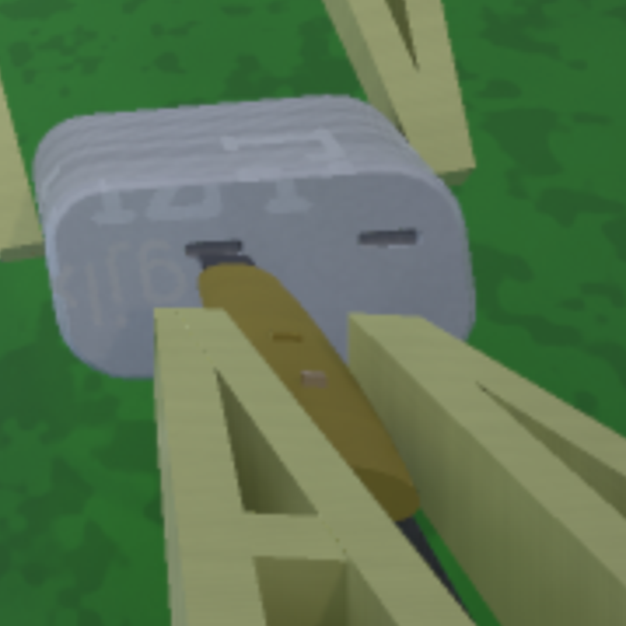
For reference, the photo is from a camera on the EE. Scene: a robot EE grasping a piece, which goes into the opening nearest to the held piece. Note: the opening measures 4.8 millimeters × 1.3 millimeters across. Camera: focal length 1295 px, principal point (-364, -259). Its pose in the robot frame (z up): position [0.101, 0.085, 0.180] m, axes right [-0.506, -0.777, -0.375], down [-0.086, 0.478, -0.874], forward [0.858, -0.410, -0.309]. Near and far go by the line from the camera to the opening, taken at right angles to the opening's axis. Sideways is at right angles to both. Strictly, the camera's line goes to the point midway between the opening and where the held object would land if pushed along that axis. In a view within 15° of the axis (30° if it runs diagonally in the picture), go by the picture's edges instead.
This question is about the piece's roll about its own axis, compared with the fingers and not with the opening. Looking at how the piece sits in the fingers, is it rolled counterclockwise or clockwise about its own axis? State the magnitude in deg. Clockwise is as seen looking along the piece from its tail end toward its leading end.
0°

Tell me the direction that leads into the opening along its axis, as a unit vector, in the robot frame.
[0.72, -0.62, -0.30]

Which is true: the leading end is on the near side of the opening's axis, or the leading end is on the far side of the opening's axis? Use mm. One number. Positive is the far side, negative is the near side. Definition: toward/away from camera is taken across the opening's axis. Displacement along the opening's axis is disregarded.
-2.8

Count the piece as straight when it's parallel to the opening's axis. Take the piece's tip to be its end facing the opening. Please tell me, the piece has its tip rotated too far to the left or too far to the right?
Too far to the left.

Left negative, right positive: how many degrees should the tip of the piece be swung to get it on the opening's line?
3°

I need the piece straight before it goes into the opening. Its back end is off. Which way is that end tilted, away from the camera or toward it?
Toward the camera.

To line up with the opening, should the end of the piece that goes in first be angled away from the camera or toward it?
toward

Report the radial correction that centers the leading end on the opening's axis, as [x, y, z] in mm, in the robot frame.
[-0.5, 0.7, -2.7]
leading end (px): (223, 258)
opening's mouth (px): (214, 248)
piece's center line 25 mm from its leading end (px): (311, 410)
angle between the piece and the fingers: 7°
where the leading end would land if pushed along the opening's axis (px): (206, 218)
